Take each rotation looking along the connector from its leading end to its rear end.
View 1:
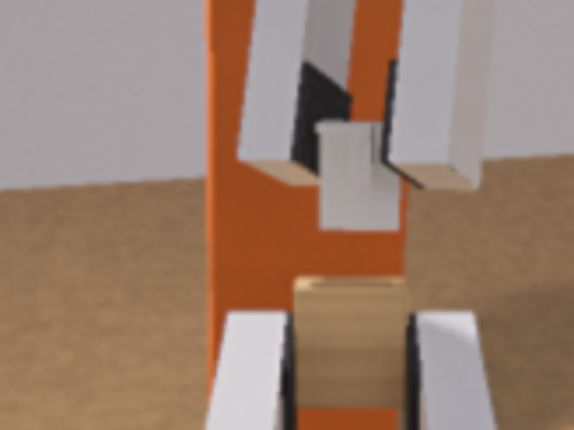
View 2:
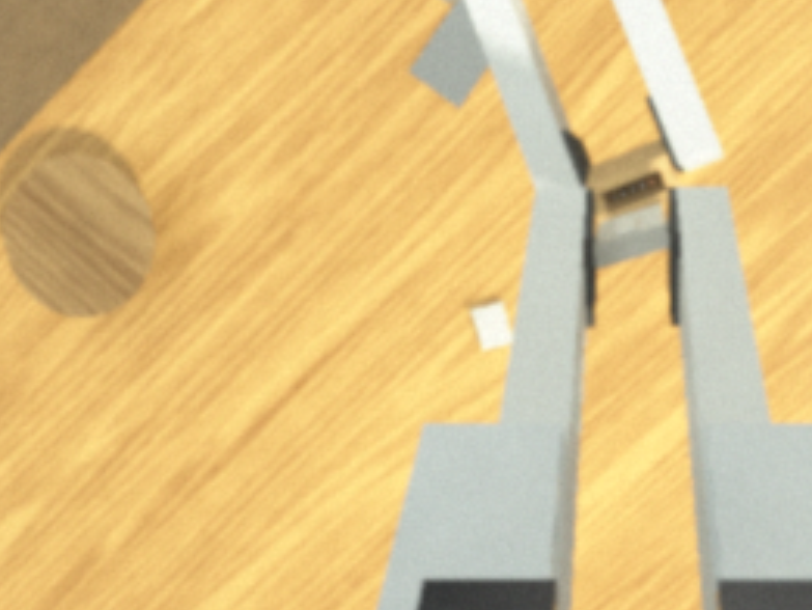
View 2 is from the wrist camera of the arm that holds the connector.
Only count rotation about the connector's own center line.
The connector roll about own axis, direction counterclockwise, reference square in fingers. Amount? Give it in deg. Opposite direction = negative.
-17
